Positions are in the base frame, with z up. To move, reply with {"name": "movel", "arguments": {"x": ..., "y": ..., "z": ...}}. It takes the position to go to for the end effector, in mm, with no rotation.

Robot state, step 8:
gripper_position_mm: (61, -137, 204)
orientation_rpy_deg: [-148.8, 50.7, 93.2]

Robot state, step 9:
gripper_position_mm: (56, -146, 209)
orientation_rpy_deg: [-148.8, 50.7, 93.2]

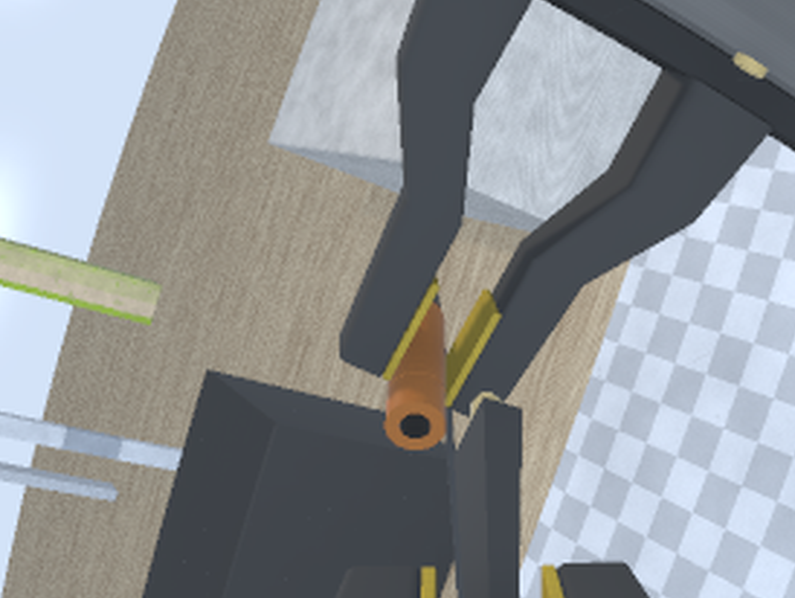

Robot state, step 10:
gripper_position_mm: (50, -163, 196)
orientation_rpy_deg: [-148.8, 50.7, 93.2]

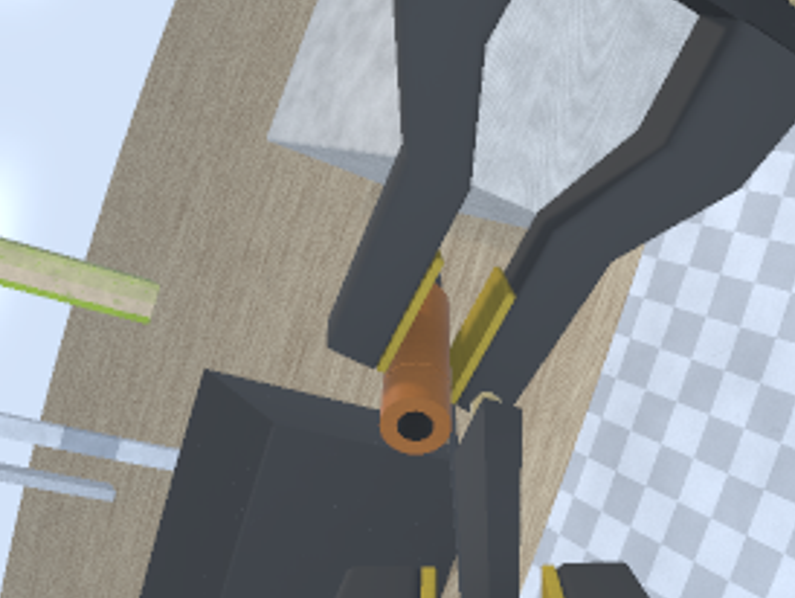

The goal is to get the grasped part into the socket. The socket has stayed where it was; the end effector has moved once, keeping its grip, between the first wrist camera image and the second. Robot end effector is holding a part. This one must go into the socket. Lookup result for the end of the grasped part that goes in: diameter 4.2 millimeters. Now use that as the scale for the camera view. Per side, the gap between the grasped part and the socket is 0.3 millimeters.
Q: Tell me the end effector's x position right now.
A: 50 mm
